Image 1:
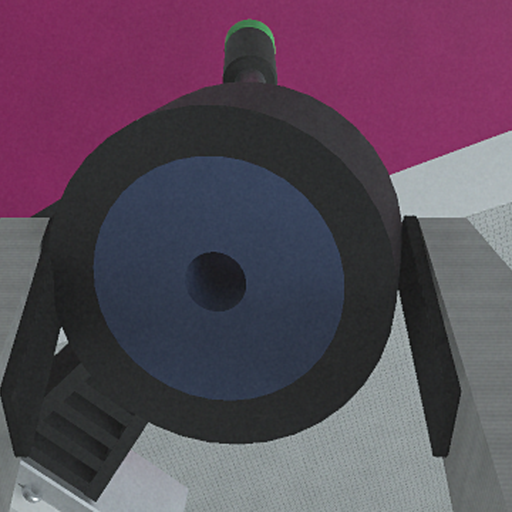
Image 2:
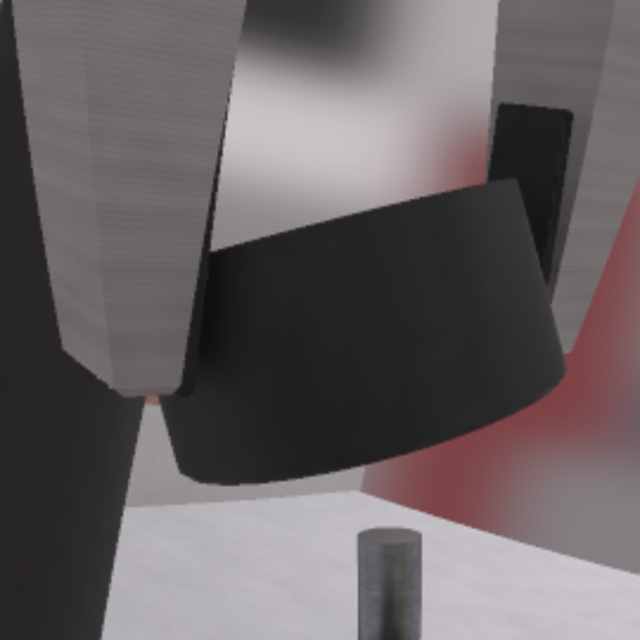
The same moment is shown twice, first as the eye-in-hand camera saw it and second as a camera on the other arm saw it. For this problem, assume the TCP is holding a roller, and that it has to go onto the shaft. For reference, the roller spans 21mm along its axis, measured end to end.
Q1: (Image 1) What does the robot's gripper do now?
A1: Tilt the roller's back end 12 deg right and 10 deg farther from the camera, pivoting on its leading end. Move the roller 2.3 mm farther from the camera. Then guide it straight on.
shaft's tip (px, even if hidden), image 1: [251, 209]
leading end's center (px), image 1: [250, 230]
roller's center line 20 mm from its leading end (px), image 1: [216, 279]
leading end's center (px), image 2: [373, 423]
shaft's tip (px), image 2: [389, 535]
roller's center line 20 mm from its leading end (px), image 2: [324, 238]
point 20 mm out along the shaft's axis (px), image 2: [389, 346]
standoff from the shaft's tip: 11.8 mm
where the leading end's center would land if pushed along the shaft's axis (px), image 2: [373, 531]
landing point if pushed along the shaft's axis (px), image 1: [250, 195]

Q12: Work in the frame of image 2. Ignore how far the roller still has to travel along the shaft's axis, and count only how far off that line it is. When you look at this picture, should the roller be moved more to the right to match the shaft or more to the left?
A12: right
